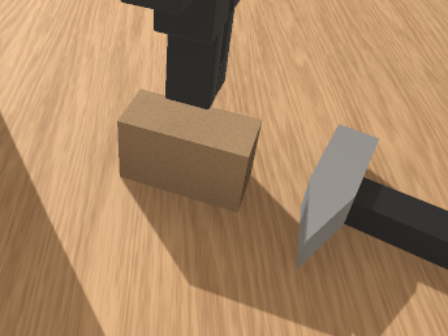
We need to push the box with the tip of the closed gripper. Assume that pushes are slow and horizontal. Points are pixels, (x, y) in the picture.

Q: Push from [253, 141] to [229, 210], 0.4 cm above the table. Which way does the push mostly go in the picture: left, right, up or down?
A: down

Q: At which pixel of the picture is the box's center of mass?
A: [187, 149]

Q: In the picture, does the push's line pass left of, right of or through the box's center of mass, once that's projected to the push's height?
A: Right of it

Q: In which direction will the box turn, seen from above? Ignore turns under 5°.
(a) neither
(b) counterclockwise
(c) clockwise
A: c
